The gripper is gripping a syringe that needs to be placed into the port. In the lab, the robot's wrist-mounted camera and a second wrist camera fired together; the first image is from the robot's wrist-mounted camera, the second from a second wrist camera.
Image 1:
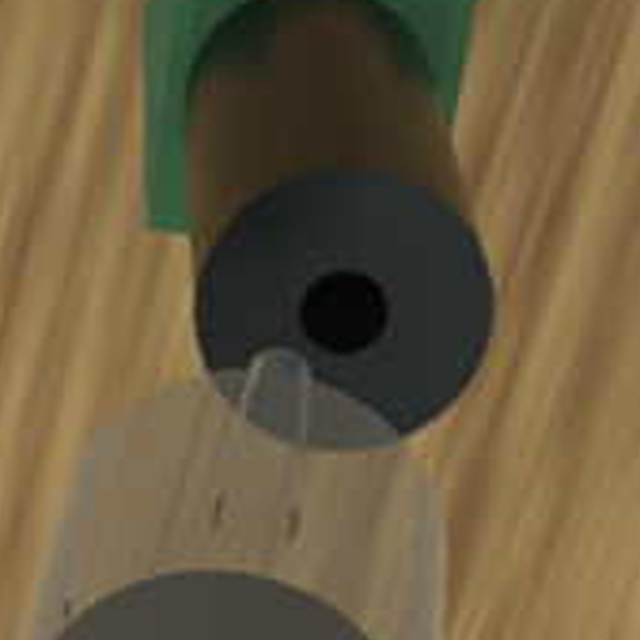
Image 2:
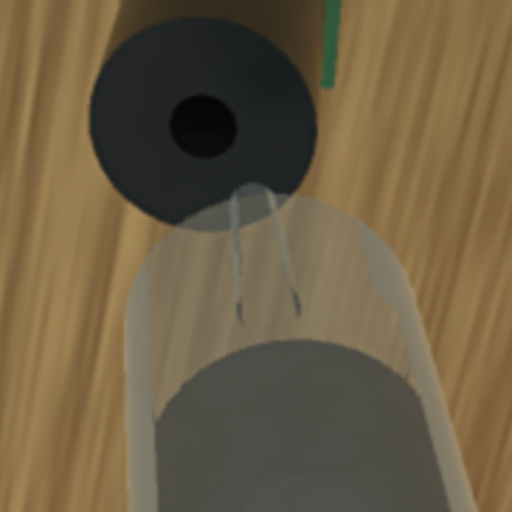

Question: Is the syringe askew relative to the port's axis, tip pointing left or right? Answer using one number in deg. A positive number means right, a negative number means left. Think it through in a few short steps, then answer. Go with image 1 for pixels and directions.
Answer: Tip at (279, 376)
20 mm back along its center line: (247, 570)
If it were straight, that would be at (301, 566)
The difference has a component of 54.0 px left
At about 24.98 px/mm, that's 54.0 / 24.98 = 2.2 mm
Its back end leans asin(2.2 / 20) = 6° that way, so its tip points right
Final answer: 6
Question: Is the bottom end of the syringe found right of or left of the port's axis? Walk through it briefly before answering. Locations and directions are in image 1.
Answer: Tip at (279, 376), port at (344, 313)
Gap along the axis ≈ 10.8 mm
Pushed straight in, it lands at (270, 292)
Its miss has a component of 70.4 px left
Scale that way ≈ 20.53 px/mm
Offset = 70.4 / 20.53 = 3.4 mm
Final answer: left
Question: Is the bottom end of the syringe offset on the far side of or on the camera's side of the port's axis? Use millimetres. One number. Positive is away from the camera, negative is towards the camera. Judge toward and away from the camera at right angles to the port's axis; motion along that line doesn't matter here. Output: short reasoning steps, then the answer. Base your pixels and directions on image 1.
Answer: Image 1: tip at (279, 376), port at (344, 313)
Image 2: tip at (252, 205), port at (203, 126)
Let g be the gap along the axis, d the offset away from image 1's camera, and s the offset to the right in image 1
s ≈ -3.4 mm
In image 1 it looks 2.3 mm out along the axis: 0.36 g + 0.93 d + 0.03 s = 2.3
In image 2 it looks 4.0 mm out along the axis: 0.36 g - 0.85 d + 0.38 s = 4.0
Solving: g = 10.9 mm, d = -1.6 mm
Final answer: -1.6
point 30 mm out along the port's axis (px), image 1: (389, 580)
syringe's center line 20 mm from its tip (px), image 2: (274, 344)
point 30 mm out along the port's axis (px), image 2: (165, 328)
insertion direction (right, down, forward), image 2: [-0.07, -0.52, 0.85]
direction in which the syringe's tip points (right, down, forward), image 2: [-0.18, -0.50, 0.85]
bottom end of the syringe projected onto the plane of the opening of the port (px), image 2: (261, 140)
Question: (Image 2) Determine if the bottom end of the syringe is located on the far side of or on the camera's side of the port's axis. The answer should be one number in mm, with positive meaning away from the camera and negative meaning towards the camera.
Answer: 0.2
